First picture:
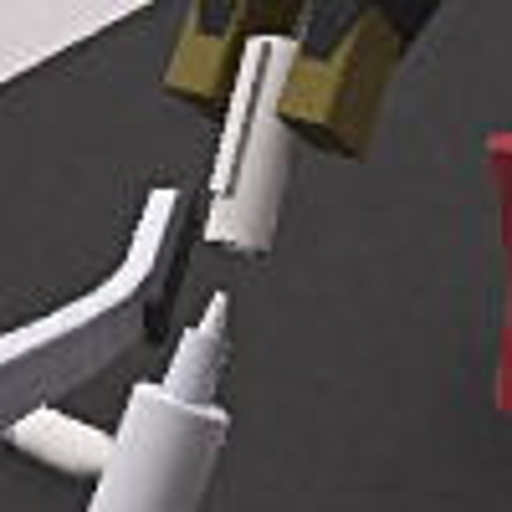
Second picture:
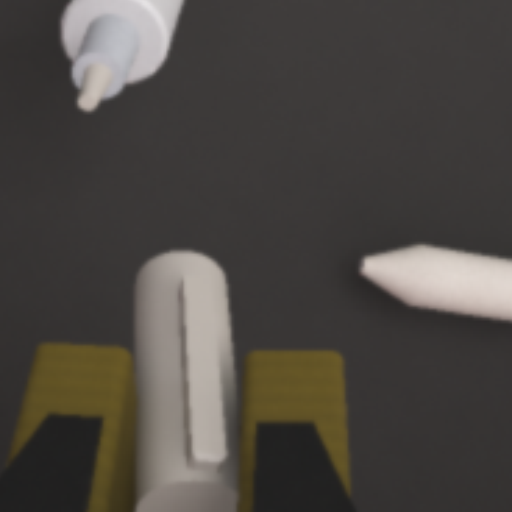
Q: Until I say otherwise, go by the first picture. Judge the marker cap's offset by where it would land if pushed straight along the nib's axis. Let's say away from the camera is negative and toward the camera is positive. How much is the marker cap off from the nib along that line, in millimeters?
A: -22 mm
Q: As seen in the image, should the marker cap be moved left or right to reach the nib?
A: Right
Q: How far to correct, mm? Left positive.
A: -1 mm
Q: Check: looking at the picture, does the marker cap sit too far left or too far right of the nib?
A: Too far left
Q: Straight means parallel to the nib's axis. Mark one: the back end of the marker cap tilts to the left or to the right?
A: left
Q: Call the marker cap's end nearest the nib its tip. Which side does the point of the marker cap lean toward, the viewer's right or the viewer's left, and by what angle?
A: The viewer's right, 8°
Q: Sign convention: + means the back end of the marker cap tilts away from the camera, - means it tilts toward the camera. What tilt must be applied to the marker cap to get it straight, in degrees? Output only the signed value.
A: -4
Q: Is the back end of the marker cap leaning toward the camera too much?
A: No
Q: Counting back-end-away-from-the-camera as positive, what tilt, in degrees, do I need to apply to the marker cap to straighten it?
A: -4 degrees
